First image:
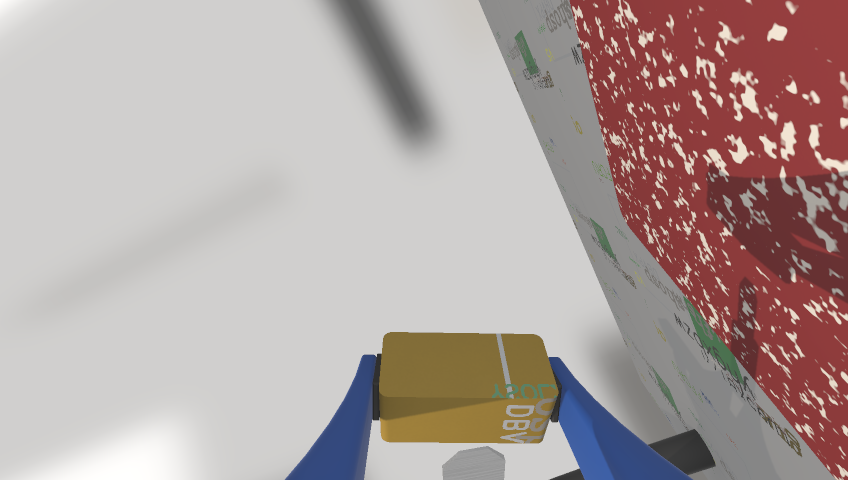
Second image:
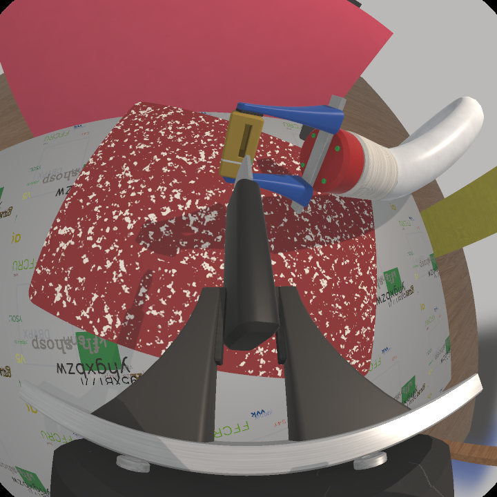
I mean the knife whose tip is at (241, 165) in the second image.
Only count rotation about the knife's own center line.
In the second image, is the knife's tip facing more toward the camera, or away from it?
Away

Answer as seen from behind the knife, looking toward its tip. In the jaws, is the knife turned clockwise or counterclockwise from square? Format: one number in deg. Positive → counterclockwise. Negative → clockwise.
-22
